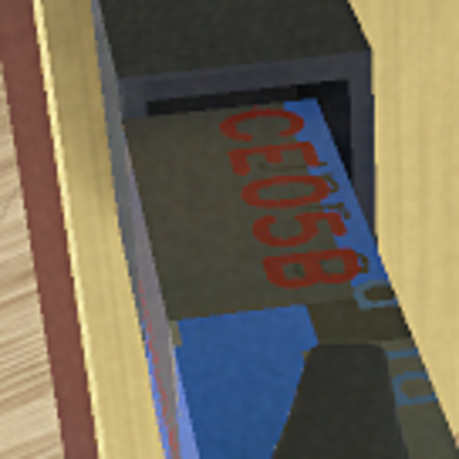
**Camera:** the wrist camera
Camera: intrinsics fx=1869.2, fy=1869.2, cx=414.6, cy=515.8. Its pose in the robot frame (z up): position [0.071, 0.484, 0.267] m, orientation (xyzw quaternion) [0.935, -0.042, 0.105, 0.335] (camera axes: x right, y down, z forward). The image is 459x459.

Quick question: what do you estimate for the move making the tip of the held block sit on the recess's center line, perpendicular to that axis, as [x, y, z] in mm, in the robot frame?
[2.9, -0.2, 0.0]
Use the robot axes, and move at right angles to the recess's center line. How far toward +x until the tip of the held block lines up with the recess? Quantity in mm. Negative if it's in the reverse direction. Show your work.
Move to the right ≈ 2.8 mm, along [0.98, 0.19, 0.00]
Move away from the viewer ≈ 0.8 mm, along [0.19, -0.98, 0.00]
x: 2.8 × 0.98 + 0.8 × 0.19 = 2.9 mm
Answer: 2.9
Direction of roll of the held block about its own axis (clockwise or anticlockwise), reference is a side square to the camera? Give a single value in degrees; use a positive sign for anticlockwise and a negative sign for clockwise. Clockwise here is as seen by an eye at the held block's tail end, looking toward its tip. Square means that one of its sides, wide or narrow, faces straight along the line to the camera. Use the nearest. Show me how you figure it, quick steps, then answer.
Across its tip, its midline runs from (137, 263) to (320, 241)
Square to the camera, that would run from (140, 278) to (318, 227)
So it's rolled about 10° clockwise
Answer: -10
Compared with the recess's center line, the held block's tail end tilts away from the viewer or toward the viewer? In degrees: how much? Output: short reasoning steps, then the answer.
If it were straight, the held block would be seen about 32° from end-on
It's seen about 32° from end-on
Its tail end leans 32 - 32 = 0°
Answer: 0 degrees
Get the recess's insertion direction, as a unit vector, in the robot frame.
[0.00, 0.00, -1.00]
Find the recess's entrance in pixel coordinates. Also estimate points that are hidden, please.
(259, 238)
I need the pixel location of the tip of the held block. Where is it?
(229, 252)
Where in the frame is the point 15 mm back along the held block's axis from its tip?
(257, 348)
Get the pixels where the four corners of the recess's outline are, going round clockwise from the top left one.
(145, 101), (349, 78), (358, 359), (176, 384)
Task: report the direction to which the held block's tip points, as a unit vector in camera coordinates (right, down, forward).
[-0.22, -0.62, 0.75]
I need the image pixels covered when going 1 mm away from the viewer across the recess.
9.8
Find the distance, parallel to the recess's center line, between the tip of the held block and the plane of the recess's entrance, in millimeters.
2.2 mm
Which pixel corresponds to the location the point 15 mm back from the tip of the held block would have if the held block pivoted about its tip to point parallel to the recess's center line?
(257, 348)
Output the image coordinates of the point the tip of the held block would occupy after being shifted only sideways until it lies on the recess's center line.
(263, 250)
